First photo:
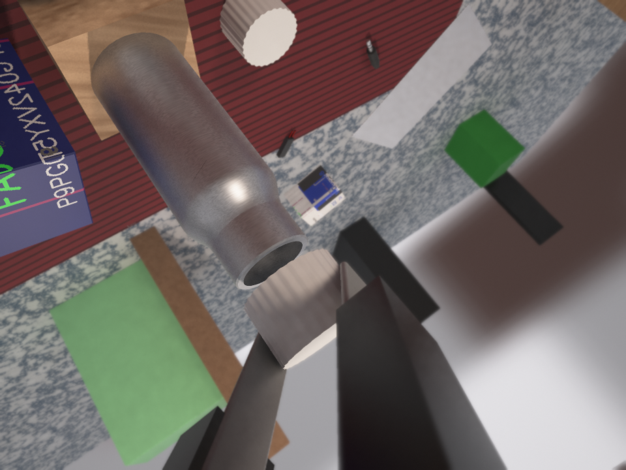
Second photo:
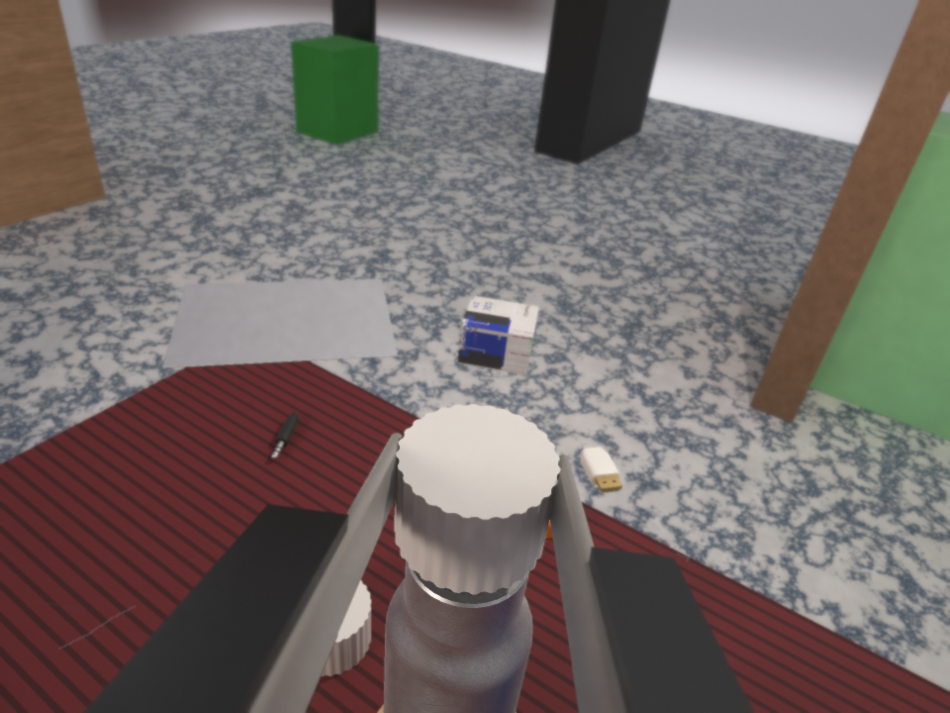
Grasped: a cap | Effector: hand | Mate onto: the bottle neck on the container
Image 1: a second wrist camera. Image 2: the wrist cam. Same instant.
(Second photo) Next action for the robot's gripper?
It's lined up and straight, so slide it straight on.
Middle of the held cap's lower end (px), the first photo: (287, 281)
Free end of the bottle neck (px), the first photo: (273, 264)
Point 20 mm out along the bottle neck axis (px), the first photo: (304, 307)
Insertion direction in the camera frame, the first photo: [-0.58, -0.76, 0.30]
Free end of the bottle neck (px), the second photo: (468, 551)
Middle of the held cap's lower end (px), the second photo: (469, 529)
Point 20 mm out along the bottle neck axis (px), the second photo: (475, 496)
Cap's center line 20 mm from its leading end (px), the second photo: (477, 471)
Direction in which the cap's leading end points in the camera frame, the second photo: [-0.09, 0.82, 0.57]
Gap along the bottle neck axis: 8.5 mm
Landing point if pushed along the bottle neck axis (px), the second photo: (466, 551)
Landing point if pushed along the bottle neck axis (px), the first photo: (274, 263)
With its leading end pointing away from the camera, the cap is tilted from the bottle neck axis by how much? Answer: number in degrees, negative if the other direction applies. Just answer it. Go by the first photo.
0
